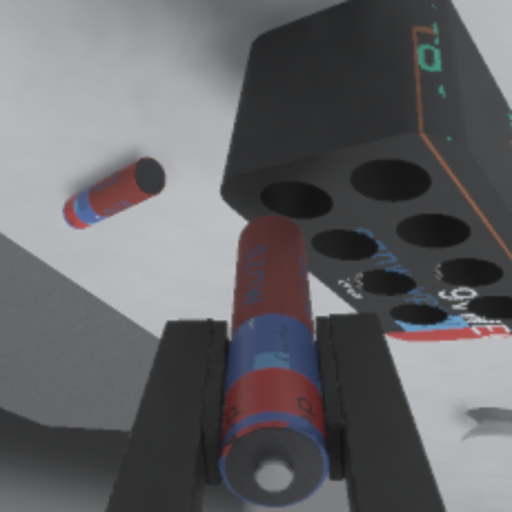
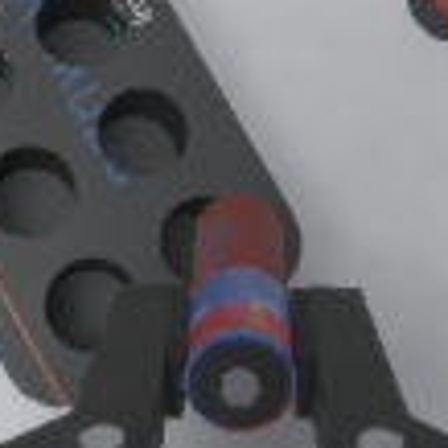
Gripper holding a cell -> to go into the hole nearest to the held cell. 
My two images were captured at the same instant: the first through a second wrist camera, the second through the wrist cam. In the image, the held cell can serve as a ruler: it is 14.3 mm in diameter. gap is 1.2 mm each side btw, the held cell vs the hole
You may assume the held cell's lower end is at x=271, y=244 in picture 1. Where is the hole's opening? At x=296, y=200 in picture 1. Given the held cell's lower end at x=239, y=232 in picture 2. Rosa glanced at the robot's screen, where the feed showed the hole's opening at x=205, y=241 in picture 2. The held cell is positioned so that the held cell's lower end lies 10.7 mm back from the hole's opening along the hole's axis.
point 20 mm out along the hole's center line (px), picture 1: x=287, y=289
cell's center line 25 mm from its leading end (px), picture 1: x=272, y=328
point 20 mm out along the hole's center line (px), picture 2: x=222, y=223
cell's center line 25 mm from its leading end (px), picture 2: x=239, y=297
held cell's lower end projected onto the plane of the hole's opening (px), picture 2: x=229, y=241
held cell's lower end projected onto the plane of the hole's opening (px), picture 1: x=277, y=199
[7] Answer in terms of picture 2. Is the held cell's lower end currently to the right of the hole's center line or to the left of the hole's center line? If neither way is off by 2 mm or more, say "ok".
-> right
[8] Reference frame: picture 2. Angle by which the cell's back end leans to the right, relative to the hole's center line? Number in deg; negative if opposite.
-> -8
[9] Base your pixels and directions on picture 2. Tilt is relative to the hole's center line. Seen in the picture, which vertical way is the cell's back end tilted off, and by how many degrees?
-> Down, 31°
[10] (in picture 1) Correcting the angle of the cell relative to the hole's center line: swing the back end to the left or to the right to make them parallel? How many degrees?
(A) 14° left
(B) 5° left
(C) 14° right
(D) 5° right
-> B
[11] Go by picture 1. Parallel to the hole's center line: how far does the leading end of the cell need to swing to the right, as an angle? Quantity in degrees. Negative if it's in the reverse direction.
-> 5
